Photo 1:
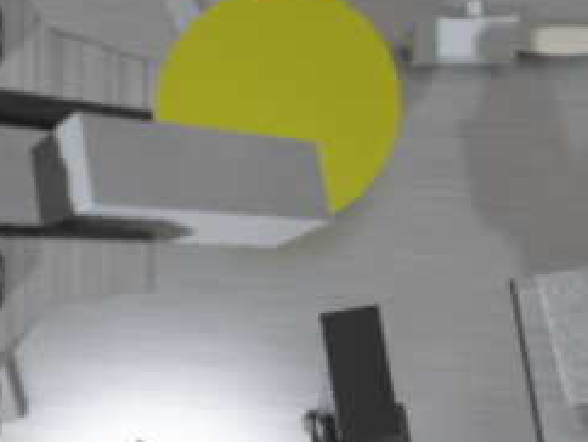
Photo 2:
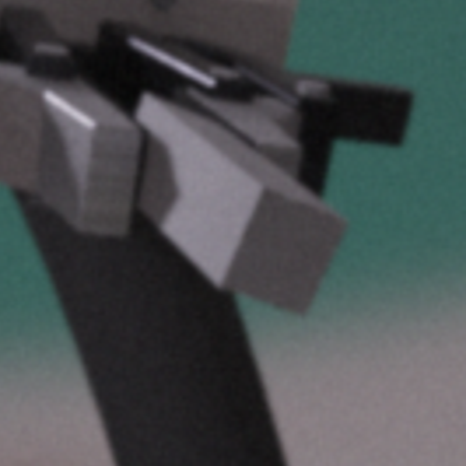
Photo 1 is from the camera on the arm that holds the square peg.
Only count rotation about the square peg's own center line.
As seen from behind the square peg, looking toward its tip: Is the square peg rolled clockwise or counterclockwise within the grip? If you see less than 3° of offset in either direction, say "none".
counterclockwise

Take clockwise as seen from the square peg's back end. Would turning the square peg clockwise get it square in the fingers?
yes

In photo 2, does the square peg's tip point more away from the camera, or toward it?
toward

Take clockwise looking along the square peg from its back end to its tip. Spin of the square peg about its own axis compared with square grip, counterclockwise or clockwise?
counterclockwise

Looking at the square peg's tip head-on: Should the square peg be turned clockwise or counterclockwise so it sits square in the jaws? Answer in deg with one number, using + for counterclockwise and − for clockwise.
14

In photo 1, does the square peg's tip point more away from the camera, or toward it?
away
